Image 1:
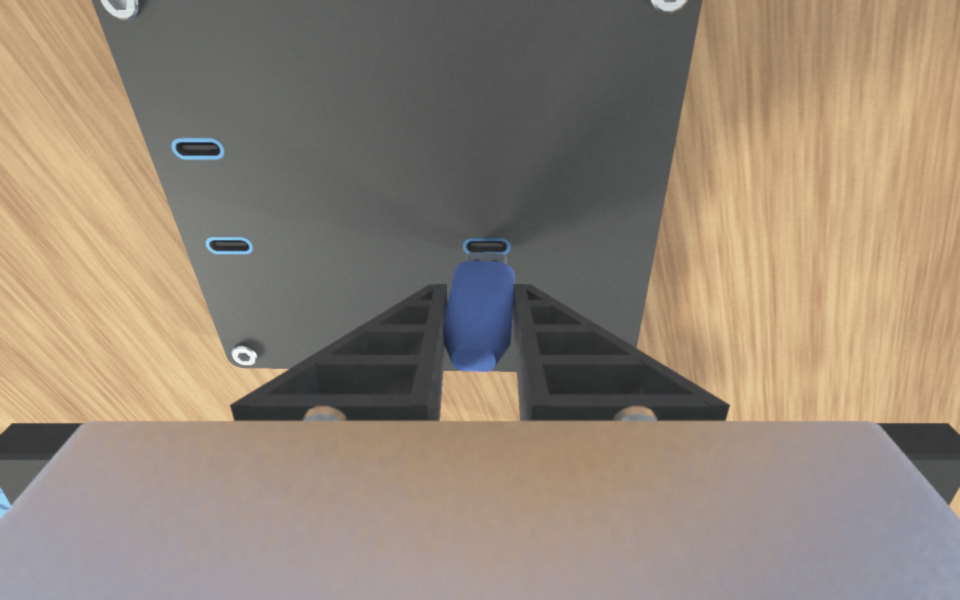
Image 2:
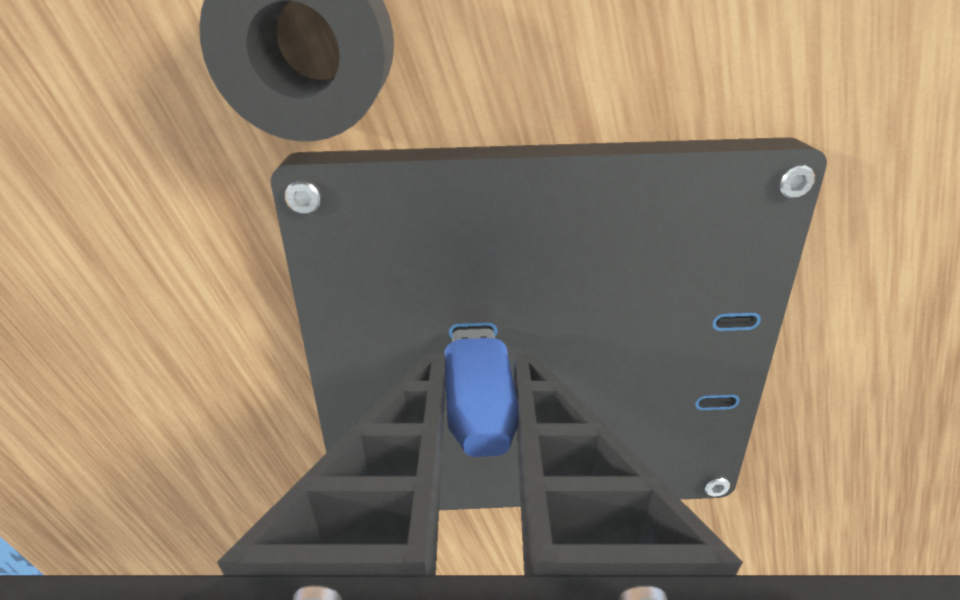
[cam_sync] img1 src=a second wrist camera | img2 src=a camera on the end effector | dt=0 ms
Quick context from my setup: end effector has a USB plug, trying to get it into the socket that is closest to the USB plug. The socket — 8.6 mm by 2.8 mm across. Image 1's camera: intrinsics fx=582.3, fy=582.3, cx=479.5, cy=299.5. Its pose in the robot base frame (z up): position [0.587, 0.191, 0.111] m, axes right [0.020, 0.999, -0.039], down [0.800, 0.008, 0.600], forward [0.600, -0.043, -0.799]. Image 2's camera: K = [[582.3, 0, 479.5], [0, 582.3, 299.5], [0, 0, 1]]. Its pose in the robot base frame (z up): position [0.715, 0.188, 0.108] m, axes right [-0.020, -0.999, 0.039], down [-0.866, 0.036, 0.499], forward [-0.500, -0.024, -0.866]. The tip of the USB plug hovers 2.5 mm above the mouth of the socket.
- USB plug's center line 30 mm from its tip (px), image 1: (474, 356)

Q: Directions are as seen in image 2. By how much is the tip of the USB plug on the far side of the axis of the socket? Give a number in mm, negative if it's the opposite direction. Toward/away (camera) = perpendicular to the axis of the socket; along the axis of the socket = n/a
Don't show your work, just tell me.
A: -1.0
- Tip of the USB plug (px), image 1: (486, 257)
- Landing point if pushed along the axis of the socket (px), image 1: (487, 250)
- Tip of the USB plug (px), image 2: (473, 334)
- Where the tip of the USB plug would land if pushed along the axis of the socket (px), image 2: (472, 327)

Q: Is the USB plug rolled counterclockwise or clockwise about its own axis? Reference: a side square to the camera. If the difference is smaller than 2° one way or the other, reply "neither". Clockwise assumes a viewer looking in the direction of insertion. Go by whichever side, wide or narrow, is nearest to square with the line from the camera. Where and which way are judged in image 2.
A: Clockwise
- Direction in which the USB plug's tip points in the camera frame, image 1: [0.08, -0.60, 0.80]

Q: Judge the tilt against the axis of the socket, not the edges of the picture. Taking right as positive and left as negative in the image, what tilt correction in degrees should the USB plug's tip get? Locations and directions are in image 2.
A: 2°
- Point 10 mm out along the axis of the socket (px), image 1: (485, 274)
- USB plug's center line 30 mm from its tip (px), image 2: (486, 440)
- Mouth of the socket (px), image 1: (486, 246)

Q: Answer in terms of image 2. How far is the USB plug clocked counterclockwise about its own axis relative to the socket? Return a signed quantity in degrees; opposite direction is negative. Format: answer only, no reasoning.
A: -1
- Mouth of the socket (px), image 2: (473, 331)

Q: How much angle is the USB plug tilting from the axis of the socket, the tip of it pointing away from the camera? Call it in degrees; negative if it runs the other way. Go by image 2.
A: 0

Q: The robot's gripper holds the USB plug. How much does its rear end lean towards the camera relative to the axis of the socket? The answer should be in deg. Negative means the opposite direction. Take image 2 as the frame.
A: 0
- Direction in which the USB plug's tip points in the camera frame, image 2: [-0.08, -0.50, 0.86]
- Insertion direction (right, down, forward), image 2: [-0.04, -0.50, 0.87]

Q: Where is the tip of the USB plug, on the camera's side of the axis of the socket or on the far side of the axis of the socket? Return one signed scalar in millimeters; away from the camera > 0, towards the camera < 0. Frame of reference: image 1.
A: 1.0
